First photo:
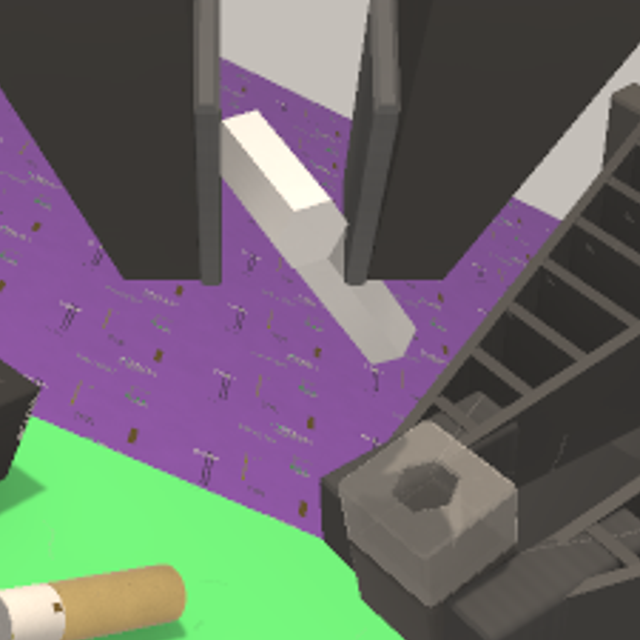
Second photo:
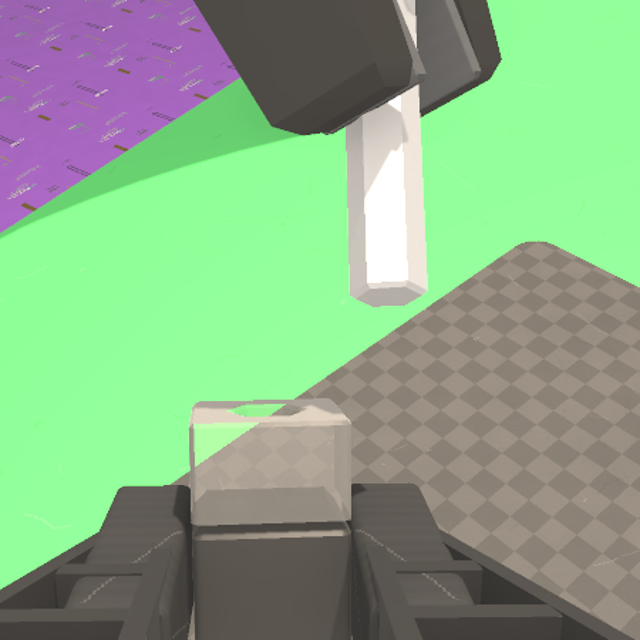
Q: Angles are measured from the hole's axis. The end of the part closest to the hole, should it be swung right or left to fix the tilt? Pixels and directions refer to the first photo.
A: It should be swung left.

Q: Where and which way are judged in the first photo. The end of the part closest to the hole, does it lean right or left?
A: It leans right.

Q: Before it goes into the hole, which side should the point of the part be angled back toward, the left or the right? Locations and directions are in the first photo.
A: It should be angled back toward the left.

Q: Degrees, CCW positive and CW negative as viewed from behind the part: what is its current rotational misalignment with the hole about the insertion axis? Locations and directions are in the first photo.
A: -13°

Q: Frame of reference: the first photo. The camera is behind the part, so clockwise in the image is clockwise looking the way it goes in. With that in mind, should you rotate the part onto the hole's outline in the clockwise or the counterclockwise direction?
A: Rotate it in the counterclockwise direction.

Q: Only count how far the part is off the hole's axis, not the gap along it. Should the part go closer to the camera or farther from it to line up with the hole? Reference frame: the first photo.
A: Closer

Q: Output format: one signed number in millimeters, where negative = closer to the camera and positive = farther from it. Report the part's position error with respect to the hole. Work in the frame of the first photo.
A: 12

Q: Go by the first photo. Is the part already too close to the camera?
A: No

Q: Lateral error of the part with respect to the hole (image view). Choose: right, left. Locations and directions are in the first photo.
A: Left

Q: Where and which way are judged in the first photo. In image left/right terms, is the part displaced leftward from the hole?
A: Yes

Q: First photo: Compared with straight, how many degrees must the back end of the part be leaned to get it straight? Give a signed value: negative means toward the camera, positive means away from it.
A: +11°

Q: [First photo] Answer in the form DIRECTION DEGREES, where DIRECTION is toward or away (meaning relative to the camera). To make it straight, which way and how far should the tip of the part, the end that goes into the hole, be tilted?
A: toward 11

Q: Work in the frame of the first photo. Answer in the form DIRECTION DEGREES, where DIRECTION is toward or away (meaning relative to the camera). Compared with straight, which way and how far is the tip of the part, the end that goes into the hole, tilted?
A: away 11
